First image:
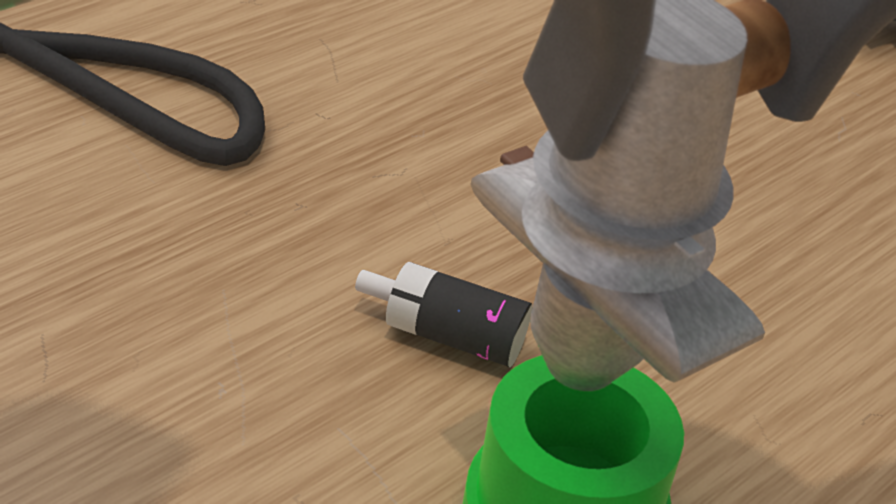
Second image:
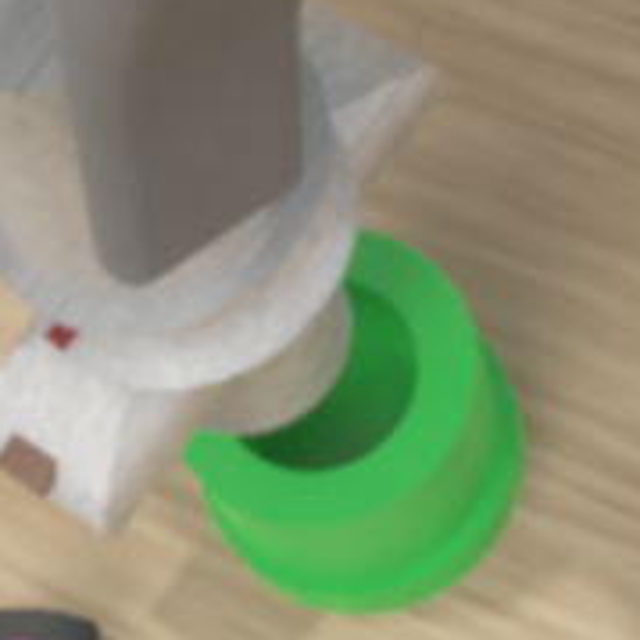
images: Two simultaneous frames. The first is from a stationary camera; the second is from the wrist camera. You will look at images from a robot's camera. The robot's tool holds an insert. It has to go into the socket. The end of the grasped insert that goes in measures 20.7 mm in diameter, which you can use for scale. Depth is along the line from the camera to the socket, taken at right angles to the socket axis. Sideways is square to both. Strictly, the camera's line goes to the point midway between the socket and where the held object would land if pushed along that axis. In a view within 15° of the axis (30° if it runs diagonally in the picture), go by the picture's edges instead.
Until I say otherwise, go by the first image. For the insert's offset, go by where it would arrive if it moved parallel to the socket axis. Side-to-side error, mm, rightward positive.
-3.2 mm

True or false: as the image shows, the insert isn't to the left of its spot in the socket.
False

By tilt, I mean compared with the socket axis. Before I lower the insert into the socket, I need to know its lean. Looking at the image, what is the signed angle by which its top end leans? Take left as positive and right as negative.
-2°

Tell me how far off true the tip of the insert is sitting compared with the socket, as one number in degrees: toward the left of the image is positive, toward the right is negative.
2°

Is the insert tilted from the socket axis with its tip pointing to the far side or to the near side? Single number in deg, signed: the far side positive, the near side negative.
0

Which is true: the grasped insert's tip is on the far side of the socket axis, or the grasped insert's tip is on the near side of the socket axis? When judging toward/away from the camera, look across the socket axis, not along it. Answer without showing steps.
far side
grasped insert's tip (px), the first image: (580, 365)
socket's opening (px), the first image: (587, 420)
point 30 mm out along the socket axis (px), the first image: (617, 293)
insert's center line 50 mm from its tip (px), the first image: (645, 131)
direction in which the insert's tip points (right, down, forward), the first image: [-0.13, 0.75, 0.65]
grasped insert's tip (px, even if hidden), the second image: (268, 372)
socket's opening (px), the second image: (317, 374)
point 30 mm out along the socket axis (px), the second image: (247, 249)
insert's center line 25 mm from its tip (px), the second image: (203, 257)
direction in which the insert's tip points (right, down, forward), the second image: [0.22, 0.27, 0.94]
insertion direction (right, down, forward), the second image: [0.22, 0.24, 0.95]
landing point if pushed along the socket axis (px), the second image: (289, 406)
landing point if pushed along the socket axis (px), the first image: (572, 403)

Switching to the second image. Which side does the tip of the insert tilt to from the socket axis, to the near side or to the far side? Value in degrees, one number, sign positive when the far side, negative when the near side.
-2

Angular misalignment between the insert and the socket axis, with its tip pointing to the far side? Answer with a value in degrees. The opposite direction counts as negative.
-2
